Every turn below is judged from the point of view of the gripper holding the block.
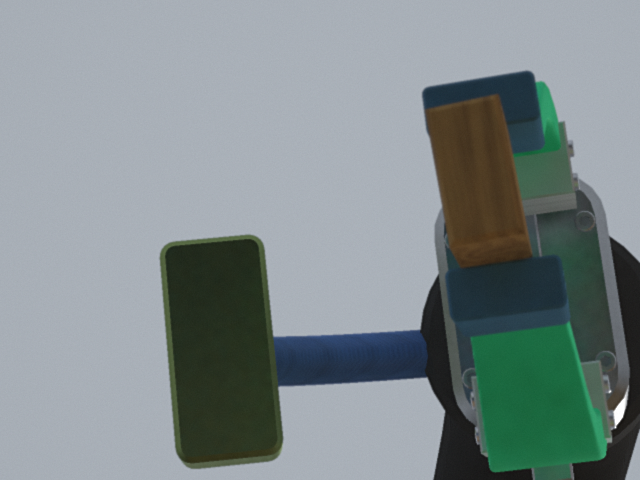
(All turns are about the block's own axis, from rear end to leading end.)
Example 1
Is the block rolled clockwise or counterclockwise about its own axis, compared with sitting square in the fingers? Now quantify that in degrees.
3° clockwise

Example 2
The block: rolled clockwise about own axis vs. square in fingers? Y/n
Yes
